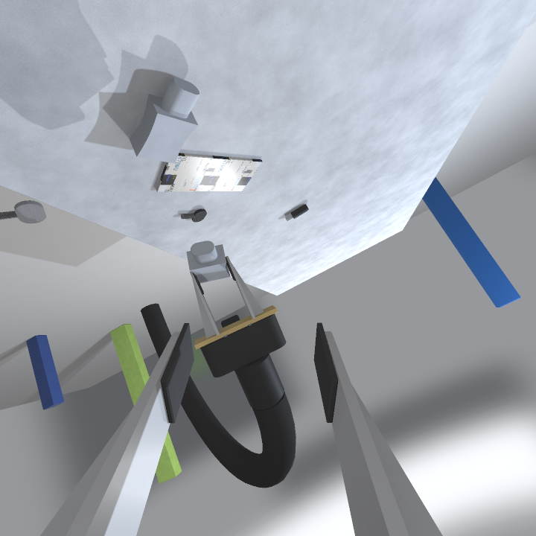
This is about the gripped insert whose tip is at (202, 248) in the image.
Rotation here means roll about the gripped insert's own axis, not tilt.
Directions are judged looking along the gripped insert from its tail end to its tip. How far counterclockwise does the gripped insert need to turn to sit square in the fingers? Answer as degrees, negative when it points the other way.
-12
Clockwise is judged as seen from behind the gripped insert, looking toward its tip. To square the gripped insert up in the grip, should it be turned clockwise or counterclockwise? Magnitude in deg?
12° clockwise
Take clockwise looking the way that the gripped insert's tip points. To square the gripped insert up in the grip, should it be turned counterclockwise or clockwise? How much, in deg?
12° clockwise
